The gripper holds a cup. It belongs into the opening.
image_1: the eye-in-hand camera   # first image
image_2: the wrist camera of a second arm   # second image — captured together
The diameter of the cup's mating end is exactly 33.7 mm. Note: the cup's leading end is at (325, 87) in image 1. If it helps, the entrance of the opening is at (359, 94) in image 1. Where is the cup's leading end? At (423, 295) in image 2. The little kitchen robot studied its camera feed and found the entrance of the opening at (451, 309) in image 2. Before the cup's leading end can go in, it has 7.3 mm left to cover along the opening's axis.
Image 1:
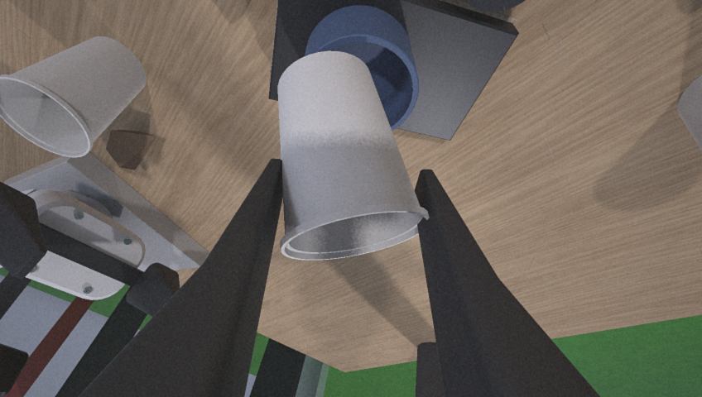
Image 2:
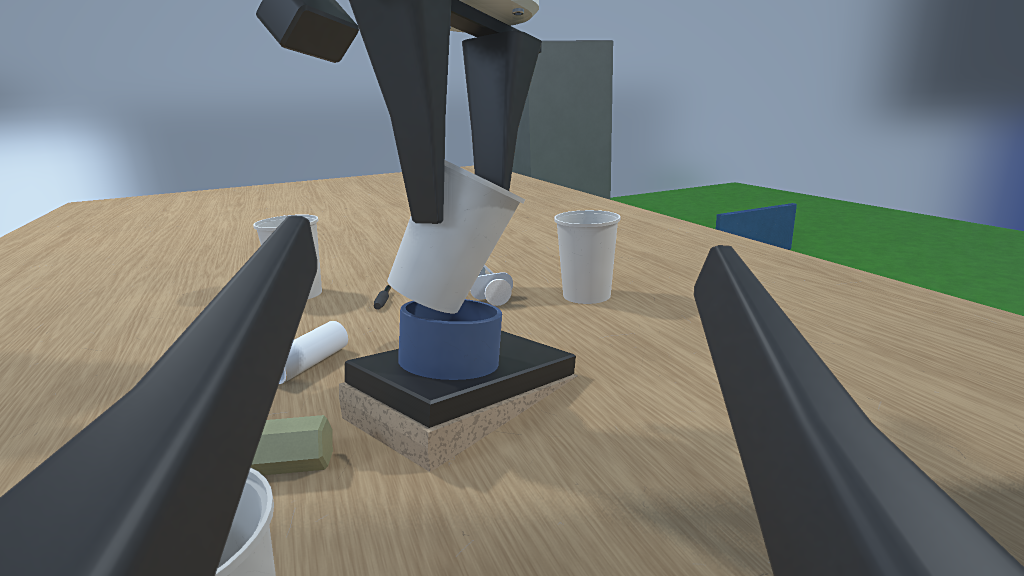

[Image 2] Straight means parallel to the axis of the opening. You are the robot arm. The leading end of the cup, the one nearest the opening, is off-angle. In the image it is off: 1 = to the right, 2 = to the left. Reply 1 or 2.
2
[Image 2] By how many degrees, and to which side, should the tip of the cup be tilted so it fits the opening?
21° to the right
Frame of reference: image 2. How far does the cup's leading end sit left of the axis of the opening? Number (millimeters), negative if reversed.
13.1
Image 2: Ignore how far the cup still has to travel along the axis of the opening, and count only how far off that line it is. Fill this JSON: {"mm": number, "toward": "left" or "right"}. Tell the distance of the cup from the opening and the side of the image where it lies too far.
{"mm": 13.1, "toward": "left"}
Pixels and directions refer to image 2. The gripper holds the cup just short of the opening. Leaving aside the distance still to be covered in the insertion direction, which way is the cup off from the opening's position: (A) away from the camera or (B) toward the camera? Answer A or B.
B
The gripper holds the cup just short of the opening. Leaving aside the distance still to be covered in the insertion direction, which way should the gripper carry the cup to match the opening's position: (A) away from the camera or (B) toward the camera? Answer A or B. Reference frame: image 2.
A
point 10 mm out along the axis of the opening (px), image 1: (359, 110)
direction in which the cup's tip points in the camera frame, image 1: [-0.19, -0.91, 0.37]
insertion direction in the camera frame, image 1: [0.01, -0.77, 0.64]
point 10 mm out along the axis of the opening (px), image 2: (453, 288)
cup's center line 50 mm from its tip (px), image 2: (471, 192)
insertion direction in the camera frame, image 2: [-0.08, 0.98, 0.20]
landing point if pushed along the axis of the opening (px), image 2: (422, 311)
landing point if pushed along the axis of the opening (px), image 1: (326, 77)
